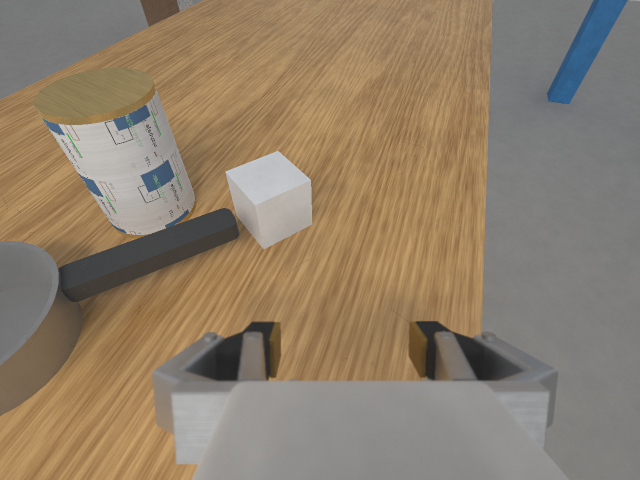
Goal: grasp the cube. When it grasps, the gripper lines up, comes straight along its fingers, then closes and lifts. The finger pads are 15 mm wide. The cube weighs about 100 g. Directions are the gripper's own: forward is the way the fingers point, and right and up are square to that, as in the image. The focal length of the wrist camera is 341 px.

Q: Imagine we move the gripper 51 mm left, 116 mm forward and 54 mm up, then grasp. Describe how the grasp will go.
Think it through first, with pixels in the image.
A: Open fingertips: (227, 200) and (300, 200)
Their height above the table: 48 mm
Way in: clear.
The fingers overlap it by 5 mm from their tips.
They meet a corner or a slope.
That's too steep for friction to hold.
Answer: It slips out of the fingers as they lift.

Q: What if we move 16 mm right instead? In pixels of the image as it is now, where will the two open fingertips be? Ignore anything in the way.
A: (318, 338) and (446, 338)

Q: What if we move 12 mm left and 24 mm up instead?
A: (249, 282) and (380, 281)

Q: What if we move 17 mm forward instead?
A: (285, 322) and (399, 322)

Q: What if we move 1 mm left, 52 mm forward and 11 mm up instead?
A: (288, 281) and (383, 280)
